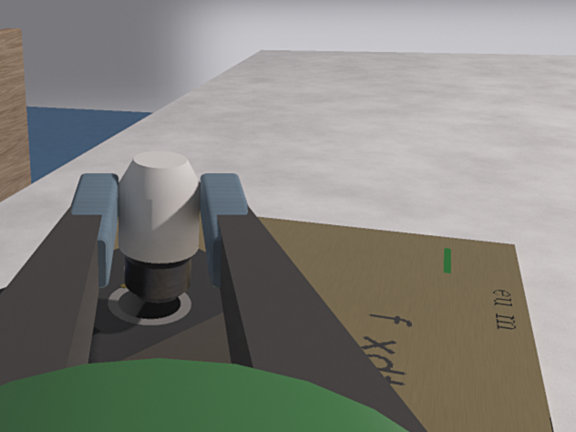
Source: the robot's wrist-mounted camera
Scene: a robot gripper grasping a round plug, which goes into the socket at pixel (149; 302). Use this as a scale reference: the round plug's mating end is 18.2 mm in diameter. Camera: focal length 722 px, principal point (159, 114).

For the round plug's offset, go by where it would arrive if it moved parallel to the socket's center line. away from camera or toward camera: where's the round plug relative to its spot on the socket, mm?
toward camera, 10.0 mm
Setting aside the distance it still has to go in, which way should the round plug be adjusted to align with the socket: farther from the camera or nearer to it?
Farther
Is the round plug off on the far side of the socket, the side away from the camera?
No
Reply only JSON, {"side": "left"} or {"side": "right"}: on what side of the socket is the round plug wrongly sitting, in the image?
{"side": "right"}
